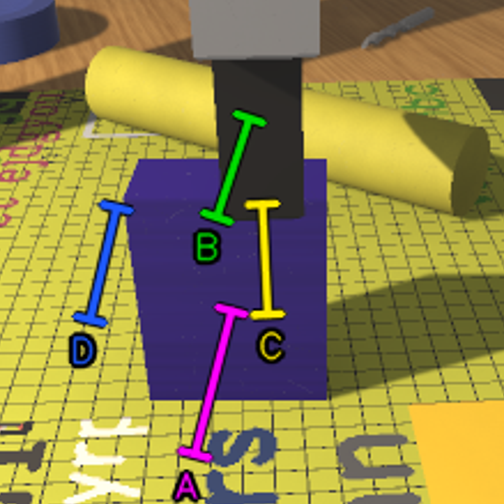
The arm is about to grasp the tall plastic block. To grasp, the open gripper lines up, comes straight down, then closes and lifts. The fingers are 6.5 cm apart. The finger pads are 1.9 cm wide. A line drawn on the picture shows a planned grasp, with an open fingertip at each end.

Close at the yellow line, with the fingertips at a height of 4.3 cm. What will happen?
It's held firmly, and lifts cleanly.
